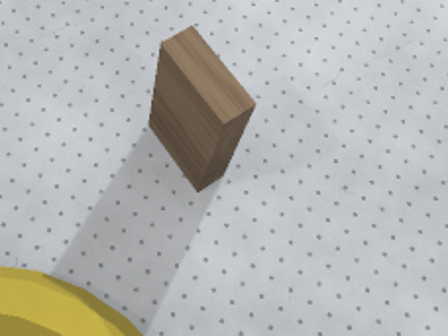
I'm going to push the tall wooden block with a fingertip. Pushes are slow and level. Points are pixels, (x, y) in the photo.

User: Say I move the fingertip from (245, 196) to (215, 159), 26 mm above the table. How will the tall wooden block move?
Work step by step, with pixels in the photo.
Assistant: In the photo, it goes mostly up.
The center of mass is at (195, 115). Projected to the push's height, it's at (191, 129).
The push's line passes through the center of mass.
Pushing up, through the center of mass, slides it with almost no turn.
Answer: It slides along with almost no turn.
